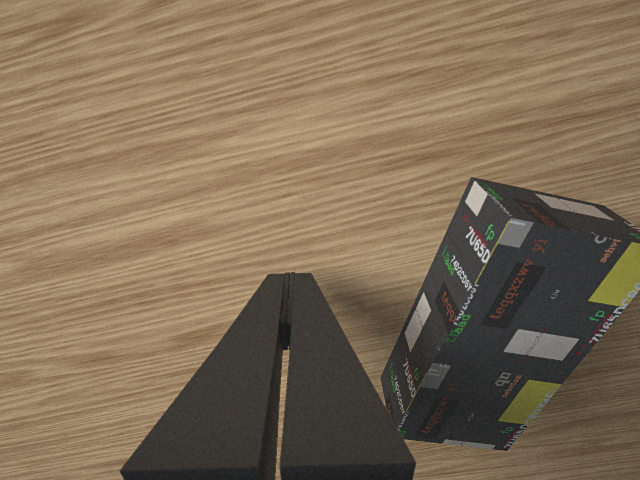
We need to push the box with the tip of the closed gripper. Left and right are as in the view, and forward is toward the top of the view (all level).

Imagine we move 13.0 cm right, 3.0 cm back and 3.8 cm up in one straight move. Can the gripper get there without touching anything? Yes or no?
No

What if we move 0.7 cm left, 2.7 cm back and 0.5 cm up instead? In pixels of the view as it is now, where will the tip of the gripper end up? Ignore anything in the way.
[275, 342]

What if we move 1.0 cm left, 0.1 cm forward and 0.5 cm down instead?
[267, 275]
